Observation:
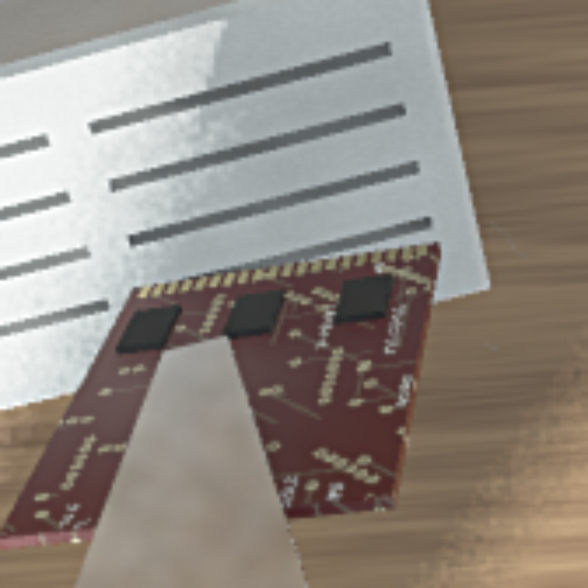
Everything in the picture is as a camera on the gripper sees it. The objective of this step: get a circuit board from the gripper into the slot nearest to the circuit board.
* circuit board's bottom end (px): [283, 269]
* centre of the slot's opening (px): [272, 204]
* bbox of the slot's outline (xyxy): [126, 160, 420, 247]
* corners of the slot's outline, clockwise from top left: [126, 235], [417, 160], [420, 172], [130, 247]
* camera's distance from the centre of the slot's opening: 23.2 cm
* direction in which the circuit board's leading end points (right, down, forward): [0.21, -0.42, 0.88]
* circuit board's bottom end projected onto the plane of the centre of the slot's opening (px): [273, 204]
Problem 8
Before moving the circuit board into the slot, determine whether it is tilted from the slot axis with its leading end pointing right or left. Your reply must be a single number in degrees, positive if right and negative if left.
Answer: 13
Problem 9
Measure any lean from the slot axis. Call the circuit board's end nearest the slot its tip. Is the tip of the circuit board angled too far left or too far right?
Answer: Too far right
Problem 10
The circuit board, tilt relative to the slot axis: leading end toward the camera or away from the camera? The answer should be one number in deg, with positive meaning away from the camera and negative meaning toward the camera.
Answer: 7
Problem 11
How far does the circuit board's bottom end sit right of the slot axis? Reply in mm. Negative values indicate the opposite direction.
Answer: 0
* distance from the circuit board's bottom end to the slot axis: 0 mm
